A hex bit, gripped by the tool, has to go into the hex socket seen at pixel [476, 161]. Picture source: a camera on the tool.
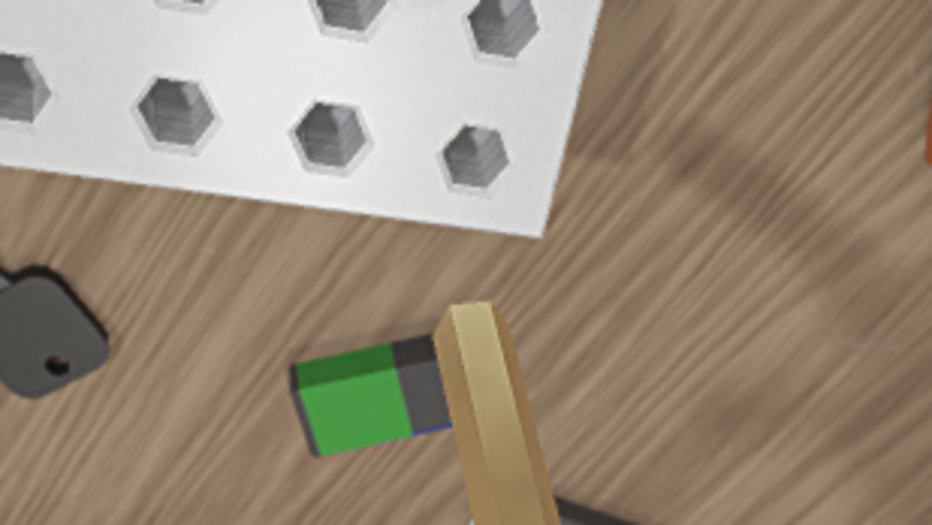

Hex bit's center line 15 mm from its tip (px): (493, 422)
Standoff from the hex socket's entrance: 40.8 mm
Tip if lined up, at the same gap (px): (530, 346)
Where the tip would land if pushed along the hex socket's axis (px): (423, 140)
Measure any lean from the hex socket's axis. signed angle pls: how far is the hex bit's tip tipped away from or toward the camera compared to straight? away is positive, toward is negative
-7°
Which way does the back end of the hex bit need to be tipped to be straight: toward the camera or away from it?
The back end needs to be tipped toward the camera.
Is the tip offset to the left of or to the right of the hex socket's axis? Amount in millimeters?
6.1 mm left
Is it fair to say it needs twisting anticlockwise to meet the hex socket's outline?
No
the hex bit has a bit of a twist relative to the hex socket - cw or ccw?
ccw
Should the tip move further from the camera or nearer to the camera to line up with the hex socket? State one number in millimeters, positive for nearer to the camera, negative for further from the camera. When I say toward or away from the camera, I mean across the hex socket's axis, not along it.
-4.7
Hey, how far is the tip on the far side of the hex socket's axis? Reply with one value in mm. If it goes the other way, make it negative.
-4.7
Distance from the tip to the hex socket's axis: 7.7 mm
